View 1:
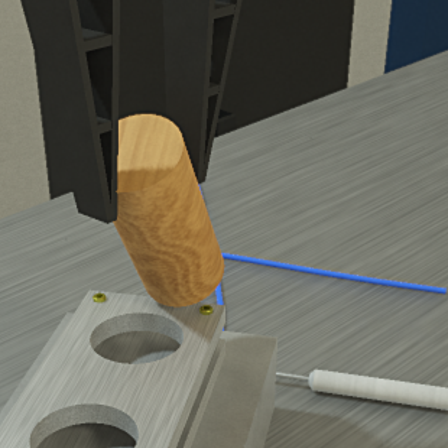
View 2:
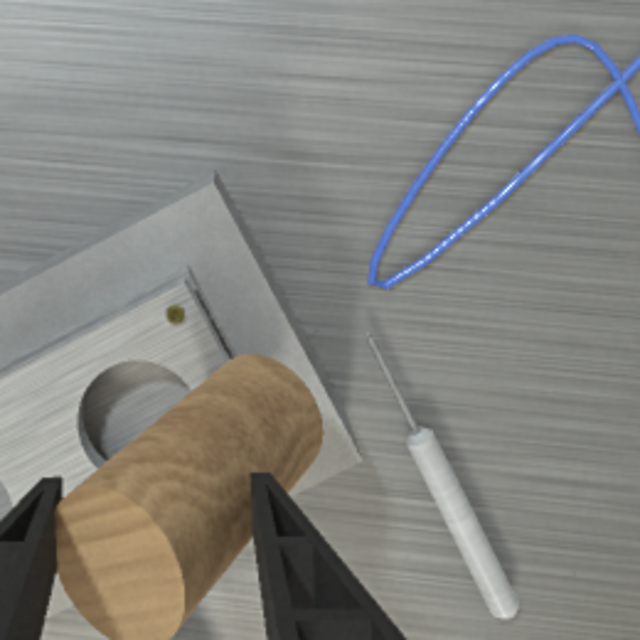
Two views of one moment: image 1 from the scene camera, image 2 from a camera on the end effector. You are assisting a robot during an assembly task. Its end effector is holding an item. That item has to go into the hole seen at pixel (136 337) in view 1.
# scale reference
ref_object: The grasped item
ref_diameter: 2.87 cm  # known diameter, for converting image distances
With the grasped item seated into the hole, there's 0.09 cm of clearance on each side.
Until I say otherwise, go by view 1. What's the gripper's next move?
Swing the item's rear end 13 degrees right and 26 degrees away from the camera, pivoting on its tip. Move the item 1.63 cm left and 2.59 cm toward the camera. Then guide it straight in.
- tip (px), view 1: (183, 271)
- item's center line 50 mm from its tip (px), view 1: (144, 175)
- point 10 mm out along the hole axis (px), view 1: (135, 310)
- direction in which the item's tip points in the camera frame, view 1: [0.23, 0.47, 0.86]
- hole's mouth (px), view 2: (139, 423)
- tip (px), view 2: (264, 415)
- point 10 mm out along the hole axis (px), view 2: (134, 440)
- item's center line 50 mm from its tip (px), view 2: (146, 534)
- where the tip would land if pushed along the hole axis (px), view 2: (263, 400)
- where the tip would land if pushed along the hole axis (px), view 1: (183, 295)

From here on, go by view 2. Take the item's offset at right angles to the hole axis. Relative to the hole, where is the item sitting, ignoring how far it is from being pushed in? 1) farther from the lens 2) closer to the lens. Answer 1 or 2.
2

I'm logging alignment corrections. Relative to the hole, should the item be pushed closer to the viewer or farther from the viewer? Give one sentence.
It should be pushed farther from the viewer.
